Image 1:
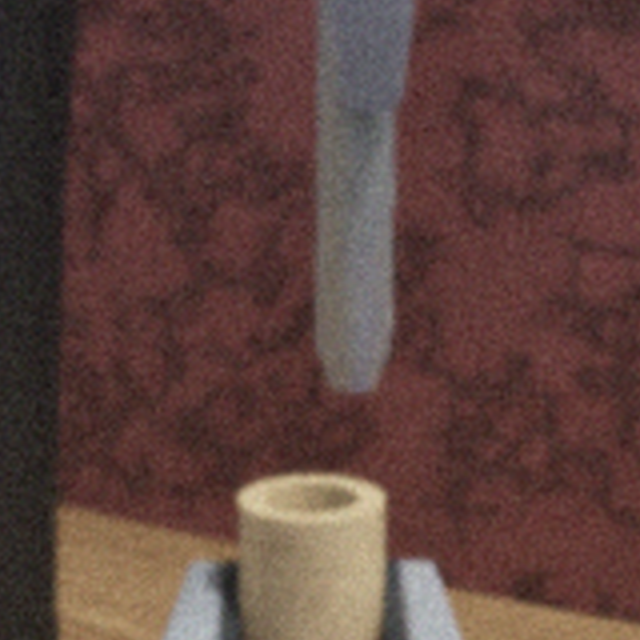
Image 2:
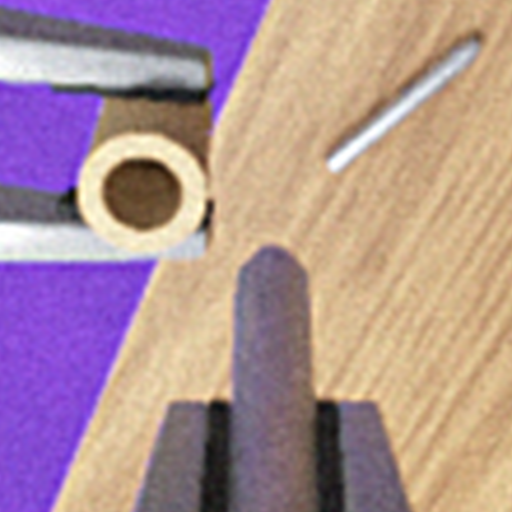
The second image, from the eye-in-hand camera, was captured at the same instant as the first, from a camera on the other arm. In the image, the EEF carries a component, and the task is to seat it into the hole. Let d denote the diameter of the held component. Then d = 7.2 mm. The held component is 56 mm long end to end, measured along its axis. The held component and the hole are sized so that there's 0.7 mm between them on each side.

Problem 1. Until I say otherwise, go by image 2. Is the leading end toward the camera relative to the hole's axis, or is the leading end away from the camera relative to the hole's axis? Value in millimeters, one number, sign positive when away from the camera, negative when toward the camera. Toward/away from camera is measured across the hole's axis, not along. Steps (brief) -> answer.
Image 2: leading end at [272, 263], hole at [142, 194]
Image 1: leading end at [352, 387], hole at [311, 497]
Let g be the gap along the axis, d the offset away from image 2's camera, and s the offset to the right in image 2
s ≈ 13.6 mm
In image 2 it looks 4.2 mm out along the axis: 0.42 g + 0.9 d - 0.09 s = 4.2
In image 1 it looks 10.8 mm out along the axis: 0.95 g - 0.03 d + 0.31 s = 10.8
Solving: g = 7.0 mm, d = 2.8 mm
So: +2.8

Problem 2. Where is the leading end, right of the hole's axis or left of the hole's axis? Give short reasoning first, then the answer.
Leading end at [272, 263], hole at [142, 194]
Gap along the axis ≈ 7.0 mm
Pushed straight in, it lands at [272, 232]
Its miss has a component of 133.1 px right
Scale that way ≈ 9.81 px/mm
Offset = 133.1 / 9.81 = 13.6 mm
So: right
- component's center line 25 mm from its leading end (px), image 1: [355, 130]
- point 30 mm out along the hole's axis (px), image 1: [311, 159]
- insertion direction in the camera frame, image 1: [0.00, 0.98, 0.21]
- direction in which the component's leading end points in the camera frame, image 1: [-0.01, 0.98, 0.21]
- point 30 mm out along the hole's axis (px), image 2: [114, 342]
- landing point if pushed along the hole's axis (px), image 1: [352, 455]
